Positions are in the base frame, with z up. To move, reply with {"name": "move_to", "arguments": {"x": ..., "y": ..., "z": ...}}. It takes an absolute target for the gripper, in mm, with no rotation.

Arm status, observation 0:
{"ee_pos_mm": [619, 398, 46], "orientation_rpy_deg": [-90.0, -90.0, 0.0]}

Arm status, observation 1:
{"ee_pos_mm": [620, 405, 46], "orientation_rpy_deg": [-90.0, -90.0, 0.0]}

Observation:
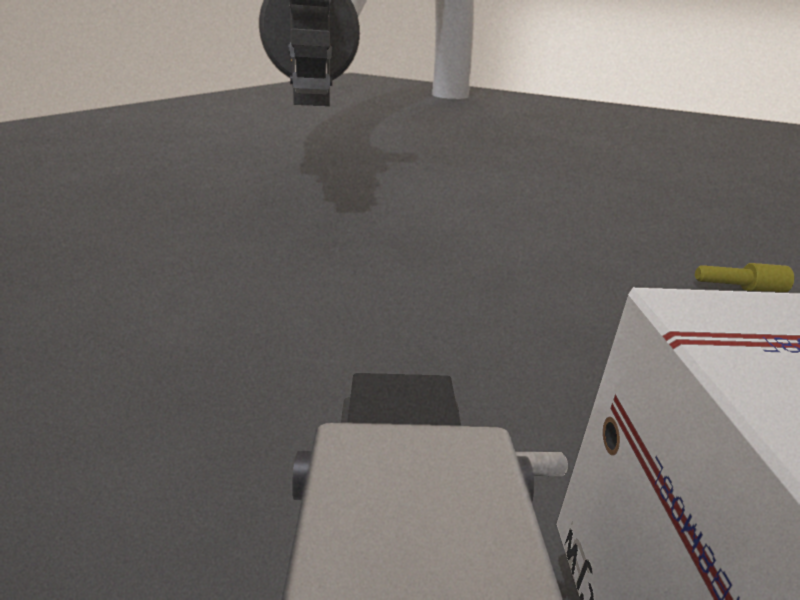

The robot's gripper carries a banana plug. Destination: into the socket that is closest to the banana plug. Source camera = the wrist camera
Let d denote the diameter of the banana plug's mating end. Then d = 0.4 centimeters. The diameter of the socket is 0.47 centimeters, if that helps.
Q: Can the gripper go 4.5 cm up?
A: {"name": "move_to", "arguments": {"x": 620, "y": 405, "z": 91}}
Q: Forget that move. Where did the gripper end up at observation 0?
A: [619, 398, 46]
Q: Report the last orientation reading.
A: [-90.0, -90.0, 0.0]
